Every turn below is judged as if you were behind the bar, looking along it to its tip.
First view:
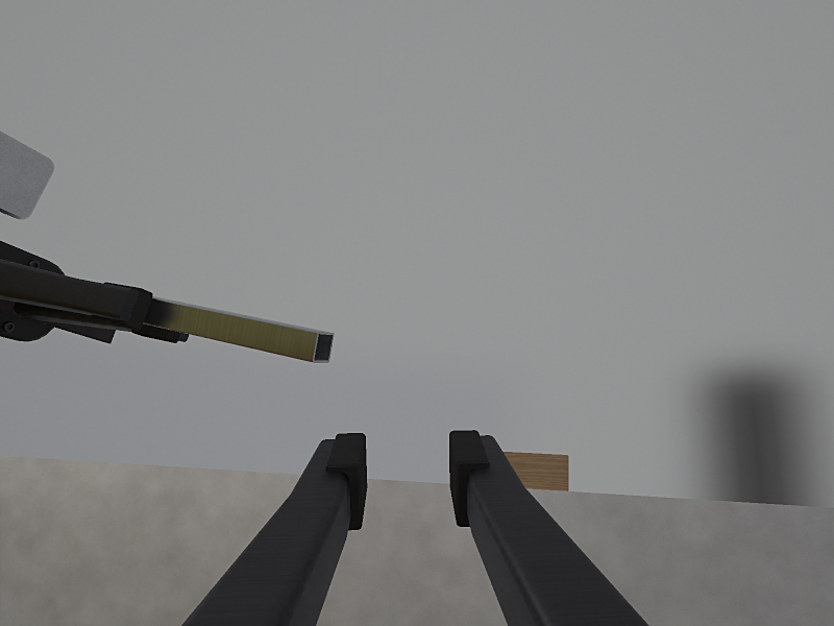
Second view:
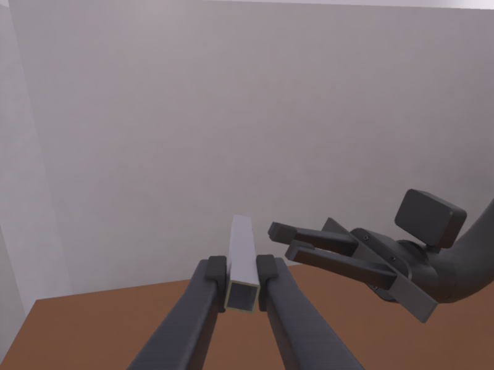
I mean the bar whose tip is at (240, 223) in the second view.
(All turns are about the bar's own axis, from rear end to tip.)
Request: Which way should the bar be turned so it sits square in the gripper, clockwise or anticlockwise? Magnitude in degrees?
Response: 13 deg anticlockwise

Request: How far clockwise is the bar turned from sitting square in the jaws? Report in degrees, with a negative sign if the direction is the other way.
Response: 13
